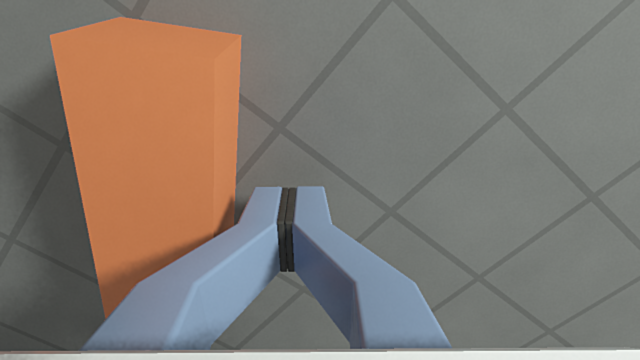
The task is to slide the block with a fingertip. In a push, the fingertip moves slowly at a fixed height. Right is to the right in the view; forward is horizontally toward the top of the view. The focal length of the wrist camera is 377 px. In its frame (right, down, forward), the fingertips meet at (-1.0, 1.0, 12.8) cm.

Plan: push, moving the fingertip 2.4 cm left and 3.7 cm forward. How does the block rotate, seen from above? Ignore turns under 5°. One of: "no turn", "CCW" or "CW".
CCW
